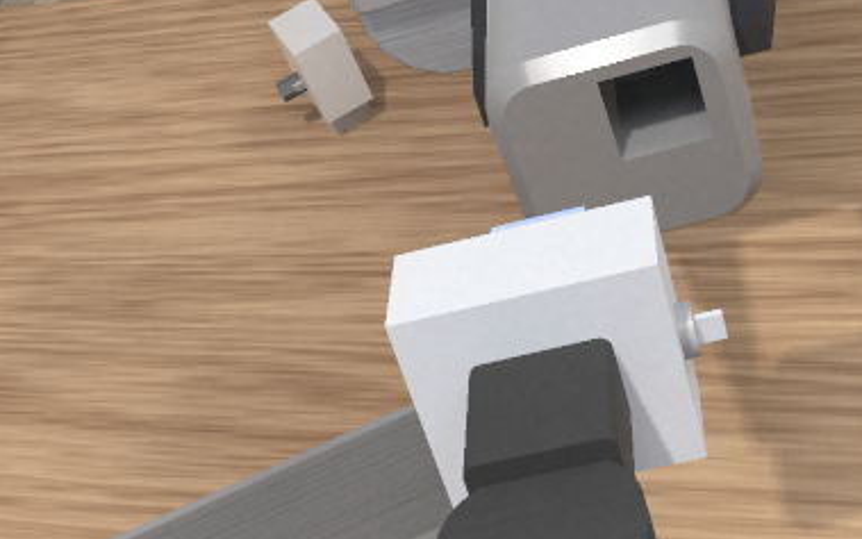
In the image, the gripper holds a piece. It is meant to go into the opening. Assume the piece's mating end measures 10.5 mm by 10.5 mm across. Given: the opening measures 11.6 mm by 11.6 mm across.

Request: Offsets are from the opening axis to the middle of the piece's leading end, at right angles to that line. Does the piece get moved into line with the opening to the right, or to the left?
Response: right

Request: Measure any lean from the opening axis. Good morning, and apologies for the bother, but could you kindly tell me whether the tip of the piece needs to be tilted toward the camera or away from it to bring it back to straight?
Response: Toward

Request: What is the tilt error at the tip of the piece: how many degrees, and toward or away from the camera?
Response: 8° away from the camera

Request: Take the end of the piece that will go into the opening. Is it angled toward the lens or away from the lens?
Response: Away from the lens

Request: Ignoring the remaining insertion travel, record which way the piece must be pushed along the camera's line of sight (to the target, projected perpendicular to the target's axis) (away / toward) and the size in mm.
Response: Toward, 2 mm

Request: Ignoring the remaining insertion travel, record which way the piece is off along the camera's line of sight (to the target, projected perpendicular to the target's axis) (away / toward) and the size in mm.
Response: Away, 2 mm

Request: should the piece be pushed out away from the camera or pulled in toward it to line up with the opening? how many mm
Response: pulled in toward the camera, 2 mm
